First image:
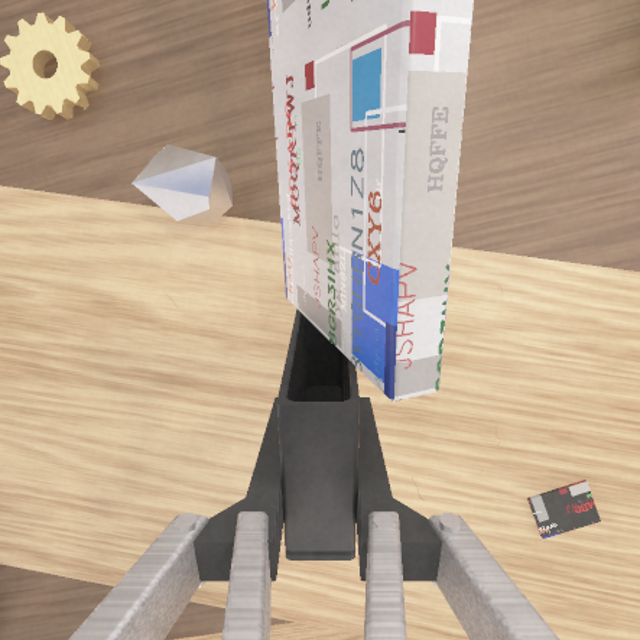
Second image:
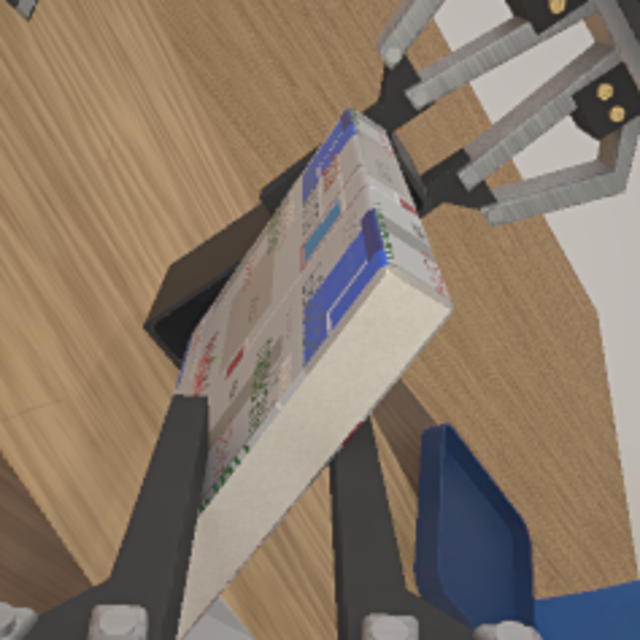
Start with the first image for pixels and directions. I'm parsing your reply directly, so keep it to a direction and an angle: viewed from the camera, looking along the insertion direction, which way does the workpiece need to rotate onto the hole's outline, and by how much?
clockwise 21°

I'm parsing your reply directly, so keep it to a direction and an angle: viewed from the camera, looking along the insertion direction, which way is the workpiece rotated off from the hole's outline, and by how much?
counterclockwise 21°

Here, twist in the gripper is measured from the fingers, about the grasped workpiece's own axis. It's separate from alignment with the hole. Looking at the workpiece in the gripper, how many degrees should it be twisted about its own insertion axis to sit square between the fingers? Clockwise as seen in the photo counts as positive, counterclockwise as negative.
-31°

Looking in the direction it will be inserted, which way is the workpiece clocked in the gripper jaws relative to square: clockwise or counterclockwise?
Clockwise

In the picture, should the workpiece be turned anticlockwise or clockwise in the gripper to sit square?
anticlockwise

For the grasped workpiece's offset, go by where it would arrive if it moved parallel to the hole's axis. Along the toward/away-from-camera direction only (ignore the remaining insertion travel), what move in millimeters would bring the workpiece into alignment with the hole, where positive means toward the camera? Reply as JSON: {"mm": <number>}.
{"mm": -4.5}

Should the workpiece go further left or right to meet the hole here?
left

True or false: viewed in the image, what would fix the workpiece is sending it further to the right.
False

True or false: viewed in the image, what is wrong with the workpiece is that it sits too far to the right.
True
